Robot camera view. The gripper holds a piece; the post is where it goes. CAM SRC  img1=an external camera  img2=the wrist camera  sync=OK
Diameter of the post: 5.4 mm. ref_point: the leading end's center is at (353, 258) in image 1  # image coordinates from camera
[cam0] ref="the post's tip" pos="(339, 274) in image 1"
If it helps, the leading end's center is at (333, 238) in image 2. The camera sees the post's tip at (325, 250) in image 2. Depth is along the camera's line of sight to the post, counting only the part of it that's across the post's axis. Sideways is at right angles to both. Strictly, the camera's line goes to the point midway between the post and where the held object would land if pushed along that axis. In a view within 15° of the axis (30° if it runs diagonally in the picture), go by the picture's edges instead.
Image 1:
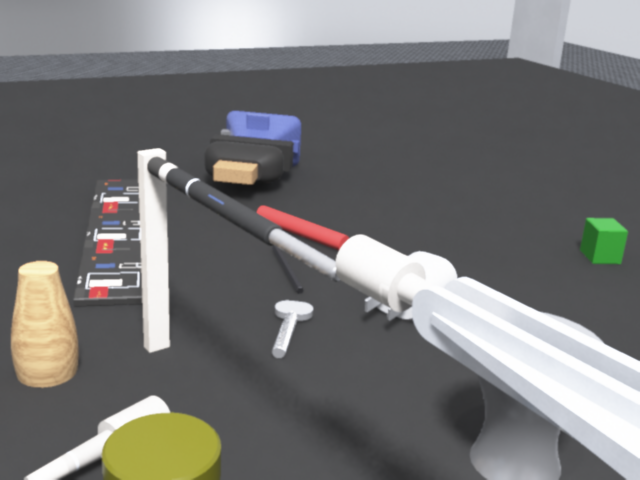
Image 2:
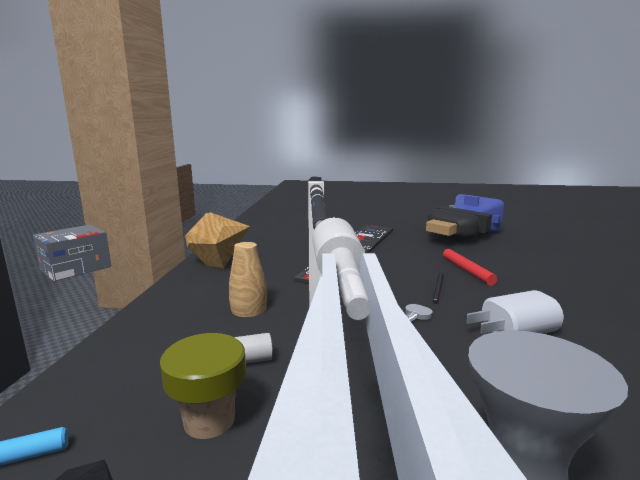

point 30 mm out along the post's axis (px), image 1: (409, 315)
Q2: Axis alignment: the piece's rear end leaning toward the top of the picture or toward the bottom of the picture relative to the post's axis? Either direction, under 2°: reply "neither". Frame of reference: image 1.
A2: neither
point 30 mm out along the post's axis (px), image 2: (329, 283)
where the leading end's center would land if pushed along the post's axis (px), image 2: (333, 236)
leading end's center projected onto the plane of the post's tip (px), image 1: (348, 255)
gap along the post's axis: 2.4 mm
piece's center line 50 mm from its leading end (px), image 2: (355, 300)
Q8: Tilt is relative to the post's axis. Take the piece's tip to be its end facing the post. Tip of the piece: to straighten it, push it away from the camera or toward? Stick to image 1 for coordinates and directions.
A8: Away
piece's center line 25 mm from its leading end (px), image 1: (414, 290)
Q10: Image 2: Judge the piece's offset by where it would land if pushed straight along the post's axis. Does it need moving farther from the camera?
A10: Yes.
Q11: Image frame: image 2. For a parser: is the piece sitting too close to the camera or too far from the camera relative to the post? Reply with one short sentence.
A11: It is too close to the camera.
